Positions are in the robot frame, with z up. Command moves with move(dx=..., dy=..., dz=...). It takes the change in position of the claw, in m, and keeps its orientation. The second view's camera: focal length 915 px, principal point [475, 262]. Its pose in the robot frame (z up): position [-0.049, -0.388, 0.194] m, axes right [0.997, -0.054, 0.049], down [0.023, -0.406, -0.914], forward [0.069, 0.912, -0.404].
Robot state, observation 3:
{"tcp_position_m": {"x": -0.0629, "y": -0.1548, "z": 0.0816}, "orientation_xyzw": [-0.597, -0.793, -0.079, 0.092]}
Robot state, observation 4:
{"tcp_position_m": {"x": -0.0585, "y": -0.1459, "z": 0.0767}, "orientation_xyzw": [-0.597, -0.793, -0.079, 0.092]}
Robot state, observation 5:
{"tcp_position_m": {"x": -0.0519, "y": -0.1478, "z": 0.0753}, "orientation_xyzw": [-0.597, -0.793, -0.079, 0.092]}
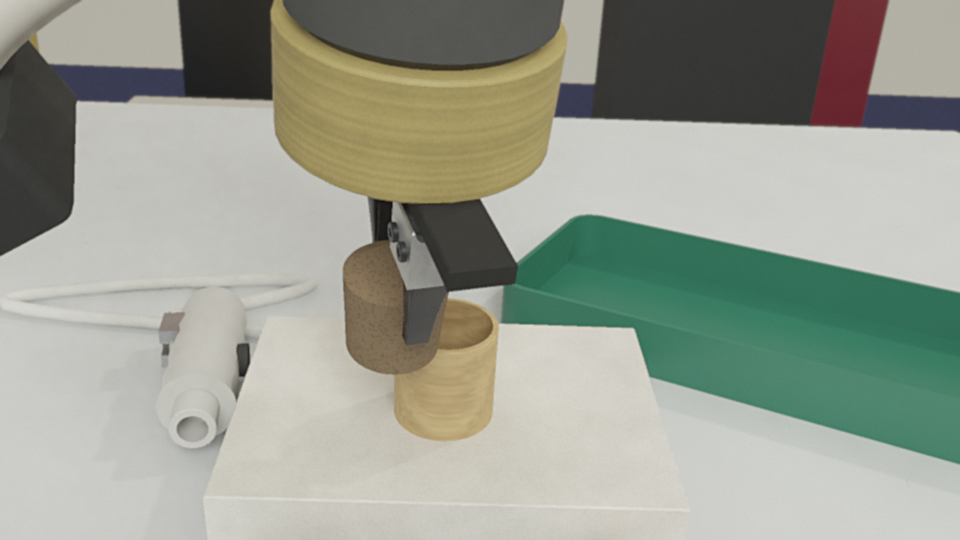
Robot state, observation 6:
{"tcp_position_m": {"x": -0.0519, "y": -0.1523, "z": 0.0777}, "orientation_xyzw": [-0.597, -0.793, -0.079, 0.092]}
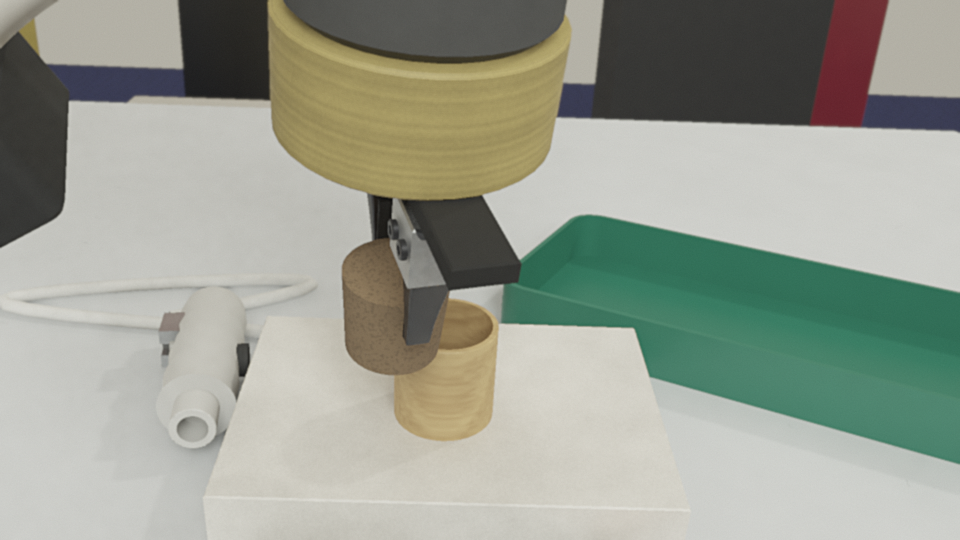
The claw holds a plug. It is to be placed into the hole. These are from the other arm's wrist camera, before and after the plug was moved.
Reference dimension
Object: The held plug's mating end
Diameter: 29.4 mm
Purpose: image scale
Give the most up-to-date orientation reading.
[-0.597, -0.793, -0.079, 0.092]
